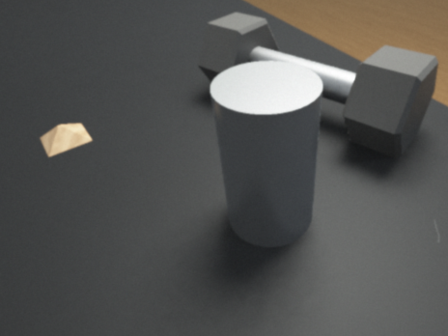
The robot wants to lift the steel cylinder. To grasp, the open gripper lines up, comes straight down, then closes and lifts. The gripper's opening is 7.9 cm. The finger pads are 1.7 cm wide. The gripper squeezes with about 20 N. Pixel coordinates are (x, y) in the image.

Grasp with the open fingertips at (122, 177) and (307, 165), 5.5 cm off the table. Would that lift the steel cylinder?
No
